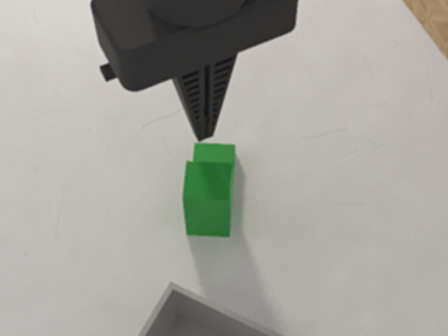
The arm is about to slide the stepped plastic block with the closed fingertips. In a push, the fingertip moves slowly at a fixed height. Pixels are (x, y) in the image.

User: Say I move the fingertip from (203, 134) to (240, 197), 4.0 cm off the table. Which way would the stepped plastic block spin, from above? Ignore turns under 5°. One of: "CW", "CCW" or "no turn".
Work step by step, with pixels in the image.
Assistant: In the image, it goes mostly down.
The center of mass is at (209, 193). Projected to the push's height, it's at (209, 181).
The push's line passes right of the center of mass.
Pushing down, right of the center of mass, turns it clockwise.
Answer: CW
